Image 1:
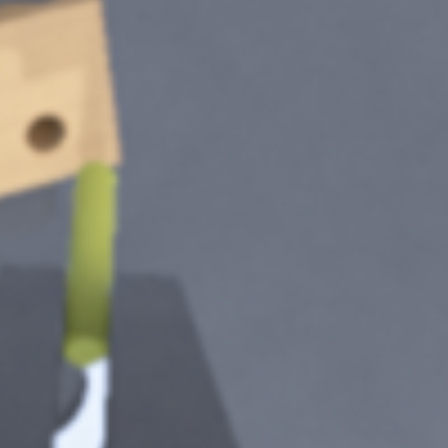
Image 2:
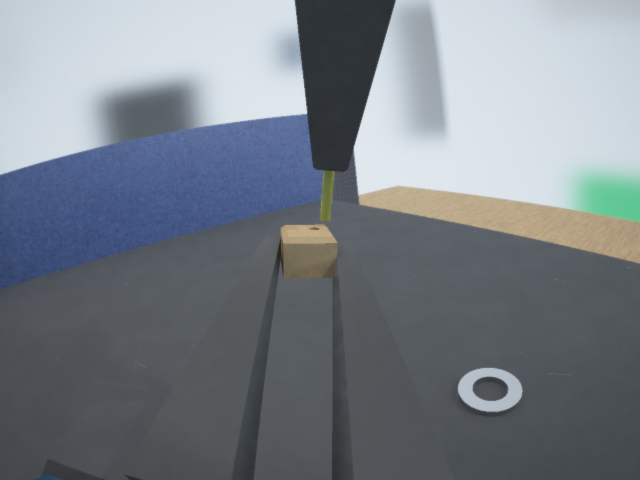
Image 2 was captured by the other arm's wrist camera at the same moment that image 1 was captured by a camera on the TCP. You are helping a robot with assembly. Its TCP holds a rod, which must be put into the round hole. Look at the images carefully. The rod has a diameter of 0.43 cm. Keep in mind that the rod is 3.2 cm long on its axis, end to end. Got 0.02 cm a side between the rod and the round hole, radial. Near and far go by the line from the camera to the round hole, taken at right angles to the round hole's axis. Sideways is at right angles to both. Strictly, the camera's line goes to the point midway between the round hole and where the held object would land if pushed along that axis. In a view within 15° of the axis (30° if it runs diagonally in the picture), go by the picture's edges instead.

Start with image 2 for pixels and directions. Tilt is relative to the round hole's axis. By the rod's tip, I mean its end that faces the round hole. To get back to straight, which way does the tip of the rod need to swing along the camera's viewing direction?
Toward the camera
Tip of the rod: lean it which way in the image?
Right
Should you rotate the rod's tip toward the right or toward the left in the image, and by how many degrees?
Toward the right, 2°
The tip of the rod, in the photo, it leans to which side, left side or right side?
left
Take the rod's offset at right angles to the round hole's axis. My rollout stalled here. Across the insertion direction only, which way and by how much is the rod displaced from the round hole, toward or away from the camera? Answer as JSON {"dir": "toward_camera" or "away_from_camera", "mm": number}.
{"dir": "away_from_camera", "mm": 5.0}
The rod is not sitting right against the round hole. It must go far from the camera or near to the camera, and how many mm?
Near to the camera, by 5.0 mm.
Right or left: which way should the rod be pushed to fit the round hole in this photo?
It should be pushed to the left.
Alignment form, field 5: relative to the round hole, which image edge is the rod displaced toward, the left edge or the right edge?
Right edge
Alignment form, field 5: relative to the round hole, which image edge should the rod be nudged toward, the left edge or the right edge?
Left edge
